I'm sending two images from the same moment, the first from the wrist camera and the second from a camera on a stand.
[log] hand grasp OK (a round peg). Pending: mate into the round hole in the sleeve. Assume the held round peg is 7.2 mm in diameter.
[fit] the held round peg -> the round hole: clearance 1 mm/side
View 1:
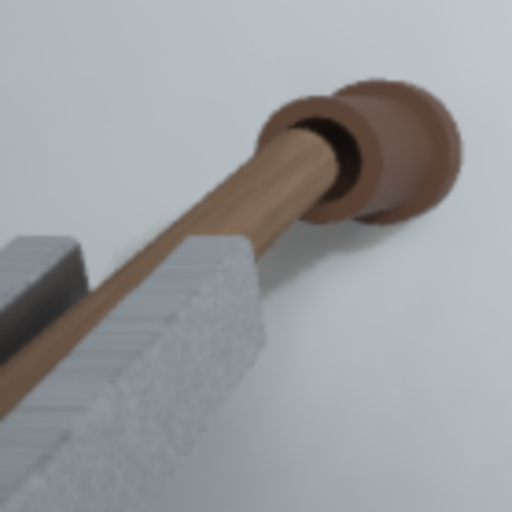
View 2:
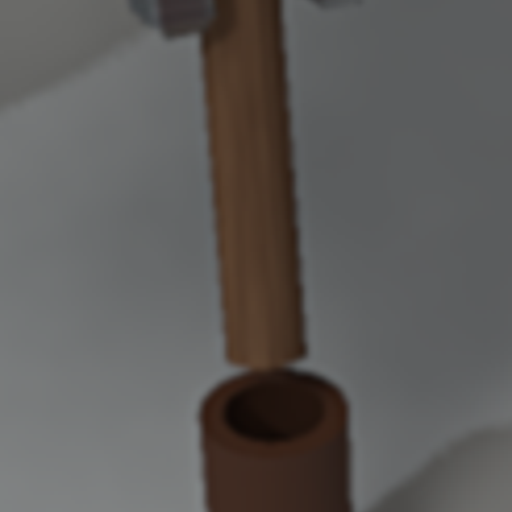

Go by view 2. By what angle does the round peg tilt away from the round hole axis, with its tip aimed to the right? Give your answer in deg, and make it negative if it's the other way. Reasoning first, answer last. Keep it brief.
Tip at (266, 356)
20 mm back along its center line: (249, 133)
If it were straight, that would be at (255, 162)
The difference has a component of 4.8 px to the left
At about 11.95 px/mm, that's 4.8 / 11.95 = 0.4 mm
Its tail end leans asin(0.4 / 20) = 1° that way, so its tip points to the right
So: 1
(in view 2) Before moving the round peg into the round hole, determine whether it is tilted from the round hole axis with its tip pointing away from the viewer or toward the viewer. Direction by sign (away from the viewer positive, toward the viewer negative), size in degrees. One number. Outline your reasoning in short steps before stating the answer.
If it were straight, the round peg would be seen about 54° from end-on
It's seen about 72° from end-on
Its tail end leans 72 - 54 = 18° away from the viewer, so its tip points toward the viewer
So: -18
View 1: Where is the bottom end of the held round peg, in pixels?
(301, 163)
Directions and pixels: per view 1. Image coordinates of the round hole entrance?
(318, 160)
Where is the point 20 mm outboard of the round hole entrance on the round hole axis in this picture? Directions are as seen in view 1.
(245, 169)
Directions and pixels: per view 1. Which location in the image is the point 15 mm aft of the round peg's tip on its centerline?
(239, 220)
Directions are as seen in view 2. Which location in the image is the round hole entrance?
(273, 411)
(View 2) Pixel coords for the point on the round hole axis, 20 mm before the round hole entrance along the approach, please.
(263, 223)
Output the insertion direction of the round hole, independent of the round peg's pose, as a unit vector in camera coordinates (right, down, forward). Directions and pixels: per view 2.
[0.04, 0.78, 0.62]
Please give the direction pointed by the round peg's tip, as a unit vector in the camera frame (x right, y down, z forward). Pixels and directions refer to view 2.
[0.07, 0.94, 0.35]
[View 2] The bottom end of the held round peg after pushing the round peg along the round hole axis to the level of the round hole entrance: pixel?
(269, 412)
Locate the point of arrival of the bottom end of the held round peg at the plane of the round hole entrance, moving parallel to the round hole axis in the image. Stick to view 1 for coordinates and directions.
(321, 160)
